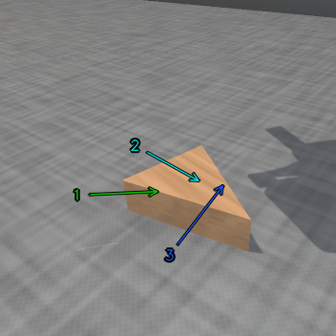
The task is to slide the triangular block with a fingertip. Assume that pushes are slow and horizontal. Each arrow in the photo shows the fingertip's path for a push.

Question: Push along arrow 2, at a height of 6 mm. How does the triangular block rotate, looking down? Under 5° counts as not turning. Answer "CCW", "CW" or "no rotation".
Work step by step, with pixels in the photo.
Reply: The push goes from (147, 152) to (198, 180).
In the photo, it goes mostly right.
The center of mass is at (190, 193). Projected to the push's height, it's at (190, 198).
The push's line passes above the center of mass.
Pushing right, above the center of mass, turns it clockwise.
Answer: CW
